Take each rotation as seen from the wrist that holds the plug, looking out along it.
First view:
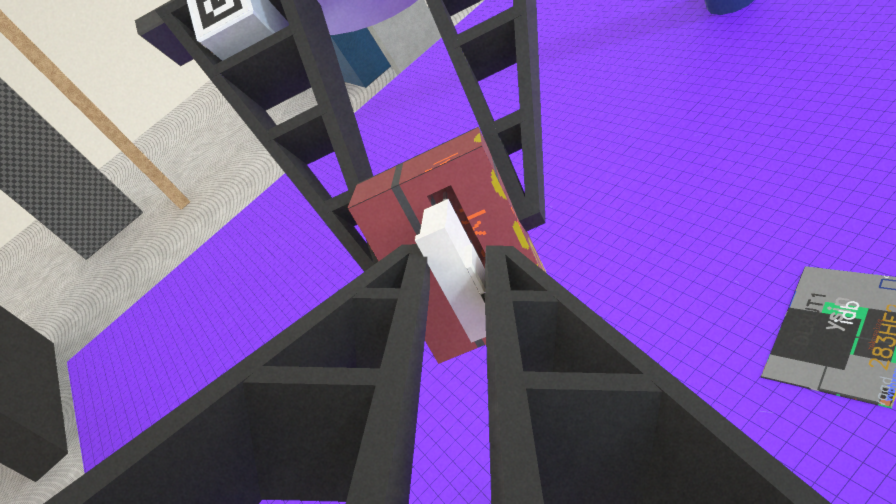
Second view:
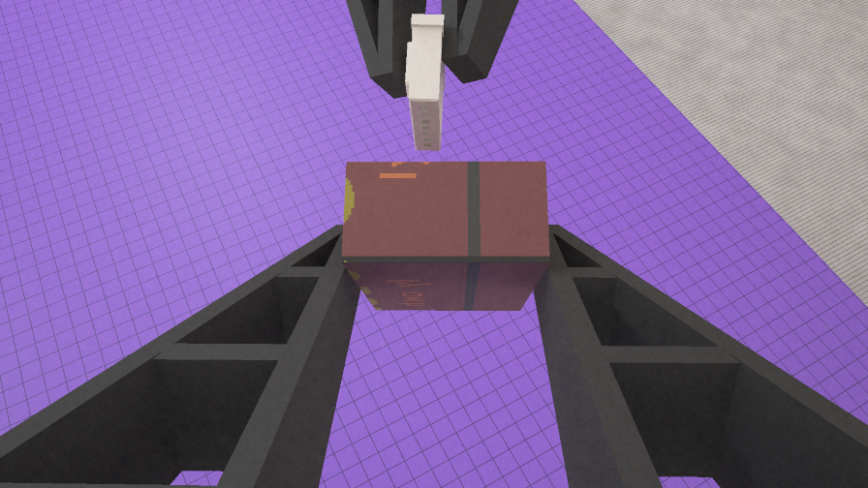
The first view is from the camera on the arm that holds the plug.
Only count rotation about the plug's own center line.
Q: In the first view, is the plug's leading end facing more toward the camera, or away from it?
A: away
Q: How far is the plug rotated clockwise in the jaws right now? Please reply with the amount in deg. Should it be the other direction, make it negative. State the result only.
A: -26
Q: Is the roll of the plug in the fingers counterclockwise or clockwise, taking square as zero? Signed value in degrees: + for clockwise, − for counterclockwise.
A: -26
